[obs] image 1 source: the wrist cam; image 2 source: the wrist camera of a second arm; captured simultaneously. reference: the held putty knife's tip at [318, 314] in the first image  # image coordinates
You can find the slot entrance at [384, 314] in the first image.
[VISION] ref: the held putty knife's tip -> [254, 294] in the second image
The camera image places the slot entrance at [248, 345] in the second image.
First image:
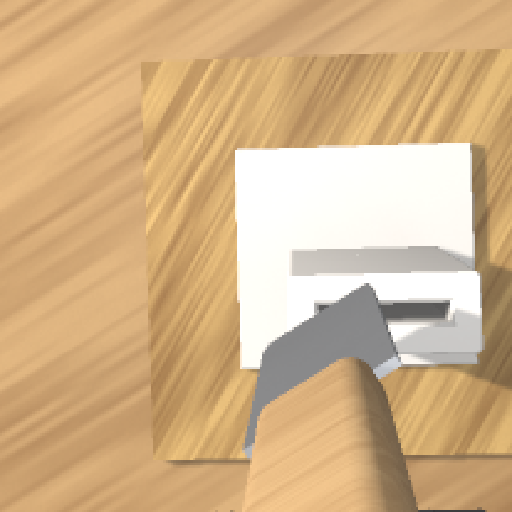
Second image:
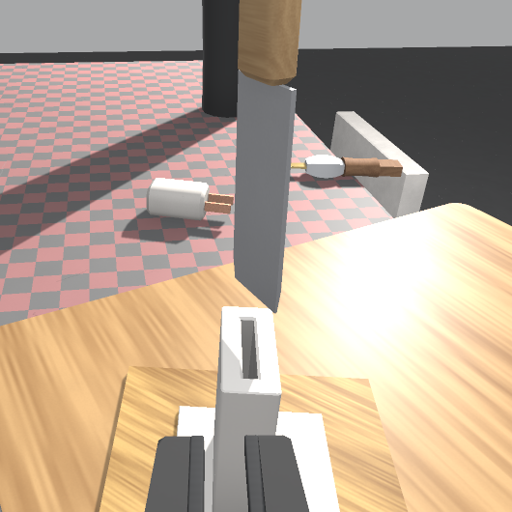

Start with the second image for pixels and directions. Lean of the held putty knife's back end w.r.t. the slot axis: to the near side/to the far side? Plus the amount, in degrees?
1° to the far side

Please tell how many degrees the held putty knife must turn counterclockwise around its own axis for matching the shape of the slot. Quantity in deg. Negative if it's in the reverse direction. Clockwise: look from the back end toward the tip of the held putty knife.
-31

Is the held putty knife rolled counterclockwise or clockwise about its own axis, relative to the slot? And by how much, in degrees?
31° counterclockwise

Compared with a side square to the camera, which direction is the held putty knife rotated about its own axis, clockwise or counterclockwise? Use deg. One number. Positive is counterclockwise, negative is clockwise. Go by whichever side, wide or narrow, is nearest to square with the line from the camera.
35

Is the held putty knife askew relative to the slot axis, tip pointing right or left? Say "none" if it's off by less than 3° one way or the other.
none

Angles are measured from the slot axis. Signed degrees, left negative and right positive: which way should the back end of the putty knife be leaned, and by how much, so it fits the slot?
+2°

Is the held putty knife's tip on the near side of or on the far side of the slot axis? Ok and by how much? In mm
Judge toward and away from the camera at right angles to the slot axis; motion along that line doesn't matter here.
14 mm to the far side

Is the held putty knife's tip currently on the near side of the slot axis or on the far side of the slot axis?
Far side

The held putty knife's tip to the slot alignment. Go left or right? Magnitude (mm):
0 mm
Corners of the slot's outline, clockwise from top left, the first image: [318, 305], [451, 302], [451, 323], [319, 326]
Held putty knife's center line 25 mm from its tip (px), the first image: [319, 341]
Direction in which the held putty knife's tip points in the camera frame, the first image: [0.06, -0.04, 1.00]
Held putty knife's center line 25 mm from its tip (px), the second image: [258, 223]
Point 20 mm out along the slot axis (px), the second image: [254, 291]
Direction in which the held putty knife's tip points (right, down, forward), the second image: [0.02, 0.86, 0.50]
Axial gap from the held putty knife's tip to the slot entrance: 9 mm
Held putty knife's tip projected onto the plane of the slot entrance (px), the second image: [252, 318]
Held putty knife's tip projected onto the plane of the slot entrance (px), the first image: [317, 308]

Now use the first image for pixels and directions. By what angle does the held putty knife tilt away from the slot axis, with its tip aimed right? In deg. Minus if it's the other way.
1

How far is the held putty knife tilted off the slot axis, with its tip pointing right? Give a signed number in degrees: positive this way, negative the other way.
1
